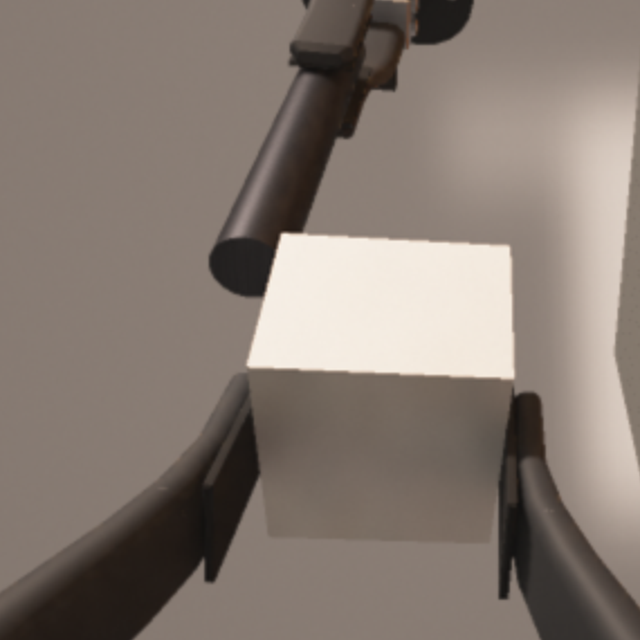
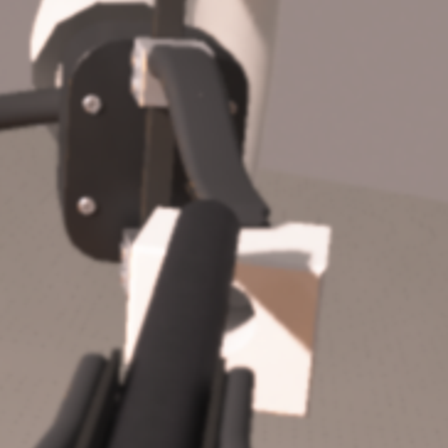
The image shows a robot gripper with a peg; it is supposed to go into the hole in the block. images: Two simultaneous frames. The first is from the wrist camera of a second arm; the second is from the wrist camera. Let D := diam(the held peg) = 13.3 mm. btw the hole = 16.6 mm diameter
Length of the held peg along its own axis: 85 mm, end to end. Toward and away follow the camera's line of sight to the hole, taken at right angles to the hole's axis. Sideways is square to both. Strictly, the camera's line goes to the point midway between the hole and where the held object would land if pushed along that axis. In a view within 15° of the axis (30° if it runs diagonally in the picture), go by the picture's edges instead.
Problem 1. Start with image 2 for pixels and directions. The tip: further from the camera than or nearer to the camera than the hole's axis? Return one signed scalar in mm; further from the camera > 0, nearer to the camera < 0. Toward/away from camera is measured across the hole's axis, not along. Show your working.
Image 2: tip at [207, 230], hole at [217, 317]
Image 1: tip at [247, 268], hole at [372, 320]
Let g be the gap along the axis, d the offset away from image 2's camera, and s the offset to the right in image 2
s ≈ -8.7 mm
In image 2 it looks -15.4 mm out along the axis: 0.42 g + 0.91 d + 0.04 s = -15.4
In image 1 it looks 6.3 mm out along the axis: 0.73 g + 0.25 d - 0.64 s = 6.3
Solving: g = 7.9 mm, d = -20.2 mm
So: -20.2

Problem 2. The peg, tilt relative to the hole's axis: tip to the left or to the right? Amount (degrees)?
5 degrees left

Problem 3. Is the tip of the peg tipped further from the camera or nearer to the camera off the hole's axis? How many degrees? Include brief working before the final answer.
If it were straight, the peg would be seen about 20° from end-on
It's seen about 23° from end-on
Its rear end leans 23 - 20 = 3° further from the camera, so its tip points nearer to the camera
So: 3 degrees nearer

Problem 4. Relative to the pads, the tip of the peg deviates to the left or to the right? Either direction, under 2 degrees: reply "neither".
neither

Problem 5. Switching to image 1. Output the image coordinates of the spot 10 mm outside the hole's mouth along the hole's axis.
[378, 278]

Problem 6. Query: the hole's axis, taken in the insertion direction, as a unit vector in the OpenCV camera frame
[0.02, 0.62, -0.78]

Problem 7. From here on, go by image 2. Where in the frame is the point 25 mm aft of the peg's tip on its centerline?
[194, 284]

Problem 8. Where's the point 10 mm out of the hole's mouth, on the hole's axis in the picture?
[210, 337]

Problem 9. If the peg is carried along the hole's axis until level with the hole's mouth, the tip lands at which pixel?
[213, 218]

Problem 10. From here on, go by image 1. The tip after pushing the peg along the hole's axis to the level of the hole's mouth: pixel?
[237, 302]

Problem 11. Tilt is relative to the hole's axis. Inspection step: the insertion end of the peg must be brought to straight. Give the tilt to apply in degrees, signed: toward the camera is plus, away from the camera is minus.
-3°

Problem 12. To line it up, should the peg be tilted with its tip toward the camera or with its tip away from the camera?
Tilt it 3° with its tip away from the camera.
